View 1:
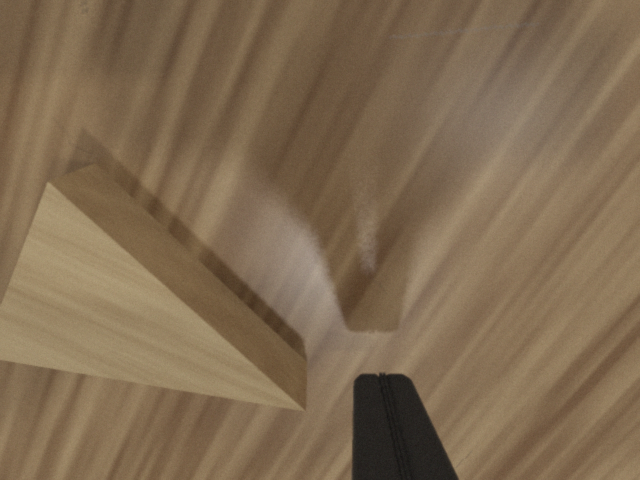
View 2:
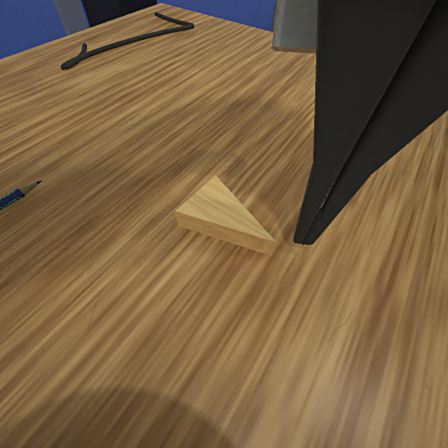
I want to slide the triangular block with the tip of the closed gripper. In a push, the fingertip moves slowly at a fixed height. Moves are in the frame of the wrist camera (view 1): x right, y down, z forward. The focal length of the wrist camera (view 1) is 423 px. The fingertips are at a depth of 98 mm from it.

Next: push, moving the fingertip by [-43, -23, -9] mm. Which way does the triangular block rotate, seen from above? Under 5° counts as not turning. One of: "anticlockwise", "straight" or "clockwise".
straight
